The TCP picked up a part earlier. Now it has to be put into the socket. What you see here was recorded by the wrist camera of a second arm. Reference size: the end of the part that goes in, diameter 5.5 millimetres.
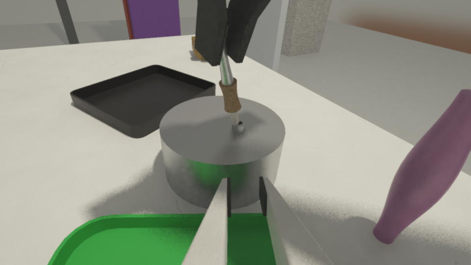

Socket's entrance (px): (238, 122)
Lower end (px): (236, 123)
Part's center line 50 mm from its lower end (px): (224, 65)
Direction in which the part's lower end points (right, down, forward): [0.15, 0.72, 0.68]
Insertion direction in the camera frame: [-0.05, 0.82, 0.57]
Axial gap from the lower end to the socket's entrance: 0.5 mm
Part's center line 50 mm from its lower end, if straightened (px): (240, 59)
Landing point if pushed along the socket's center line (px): (236, 124)
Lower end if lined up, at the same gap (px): (239, 122)

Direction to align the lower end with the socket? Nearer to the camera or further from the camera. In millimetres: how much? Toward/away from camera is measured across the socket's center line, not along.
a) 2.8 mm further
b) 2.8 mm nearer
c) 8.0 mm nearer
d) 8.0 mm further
a

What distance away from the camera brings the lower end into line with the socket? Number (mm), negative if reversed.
2.8

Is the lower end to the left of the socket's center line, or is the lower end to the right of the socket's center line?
Left

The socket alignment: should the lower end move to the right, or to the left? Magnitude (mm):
Right, 2.2 mm

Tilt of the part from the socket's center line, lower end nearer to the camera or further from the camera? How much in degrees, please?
Further, 9.4 degrees

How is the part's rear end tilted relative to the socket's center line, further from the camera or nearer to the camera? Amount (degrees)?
Nearer, 9.4 degrees
